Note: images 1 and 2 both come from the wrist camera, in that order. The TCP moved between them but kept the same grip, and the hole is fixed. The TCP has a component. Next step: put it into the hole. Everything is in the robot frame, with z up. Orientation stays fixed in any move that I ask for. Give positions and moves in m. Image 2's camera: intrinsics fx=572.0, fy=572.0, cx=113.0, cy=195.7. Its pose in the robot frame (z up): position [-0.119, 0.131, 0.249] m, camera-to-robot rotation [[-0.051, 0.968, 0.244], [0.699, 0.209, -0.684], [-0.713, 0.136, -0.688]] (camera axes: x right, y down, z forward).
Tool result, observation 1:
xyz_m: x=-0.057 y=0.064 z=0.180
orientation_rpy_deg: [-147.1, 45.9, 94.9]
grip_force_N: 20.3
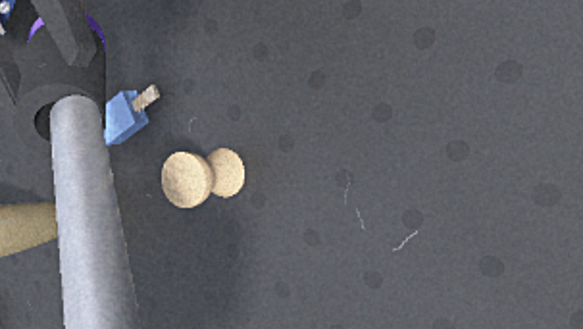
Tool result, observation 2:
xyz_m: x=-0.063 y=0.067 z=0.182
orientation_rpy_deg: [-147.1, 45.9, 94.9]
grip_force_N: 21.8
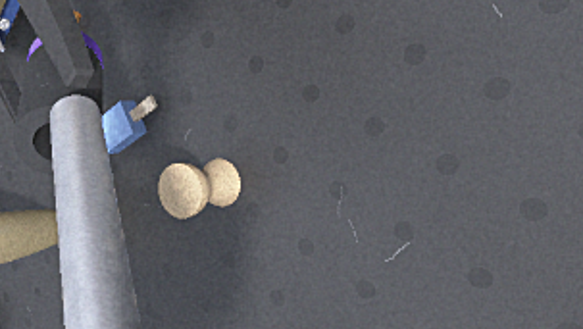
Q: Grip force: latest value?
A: 21.8 N
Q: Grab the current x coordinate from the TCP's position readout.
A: -0.063
